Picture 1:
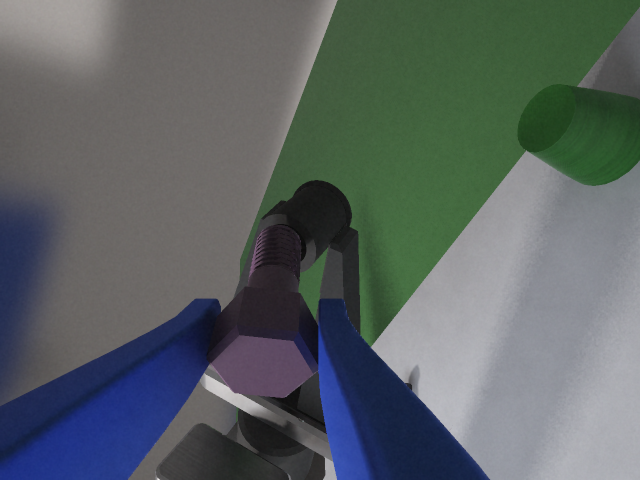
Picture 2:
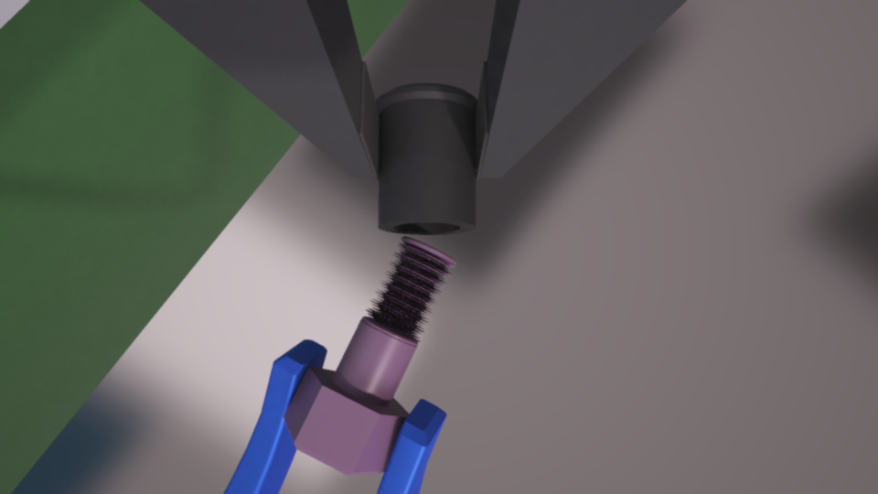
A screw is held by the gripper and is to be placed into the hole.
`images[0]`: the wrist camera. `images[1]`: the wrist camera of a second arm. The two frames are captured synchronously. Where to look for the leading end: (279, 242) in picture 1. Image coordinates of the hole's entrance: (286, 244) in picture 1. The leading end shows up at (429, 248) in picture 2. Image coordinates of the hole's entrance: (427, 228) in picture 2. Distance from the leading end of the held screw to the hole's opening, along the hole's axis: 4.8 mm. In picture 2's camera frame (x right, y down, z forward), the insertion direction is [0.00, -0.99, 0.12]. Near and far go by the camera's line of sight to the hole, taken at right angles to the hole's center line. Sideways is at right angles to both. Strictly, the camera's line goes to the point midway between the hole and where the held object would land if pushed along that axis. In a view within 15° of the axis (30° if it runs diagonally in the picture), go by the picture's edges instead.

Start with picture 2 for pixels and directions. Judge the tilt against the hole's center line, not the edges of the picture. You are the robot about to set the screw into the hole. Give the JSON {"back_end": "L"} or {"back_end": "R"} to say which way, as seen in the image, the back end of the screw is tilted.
{"back_end": "L"}
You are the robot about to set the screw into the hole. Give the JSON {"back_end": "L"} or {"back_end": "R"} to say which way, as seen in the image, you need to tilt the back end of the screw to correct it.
{"back_end": "R"}
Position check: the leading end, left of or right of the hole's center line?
Right
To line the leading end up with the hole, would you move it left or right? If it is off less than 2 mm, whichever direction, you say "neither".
neither
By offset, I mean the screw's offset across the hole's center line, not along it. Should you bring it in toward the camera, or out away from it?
In toward the camera
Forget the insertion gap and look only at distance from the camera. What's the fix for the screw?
Move it toward the camera.
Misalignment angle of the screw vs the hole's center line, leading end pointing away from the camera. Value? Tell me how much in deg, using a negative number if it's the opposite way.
-1
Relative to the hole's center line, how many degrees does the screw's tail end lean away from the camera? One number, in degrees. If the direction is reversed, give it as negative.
1
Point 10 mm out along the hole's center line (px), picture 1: (272, 257)
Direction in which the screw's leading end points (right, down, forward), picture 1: [0.00, -0.56, 0.83]
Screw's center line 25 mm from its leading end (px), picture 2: (385, 339)
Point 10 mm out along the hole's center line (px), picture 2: (427, 268)
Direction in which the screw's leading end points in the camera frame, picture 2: [0.43, -0.90, 0.10]
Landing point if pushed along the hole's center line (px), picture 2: (429, 230)
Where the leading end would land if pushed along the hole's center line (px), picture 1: (285, 236)
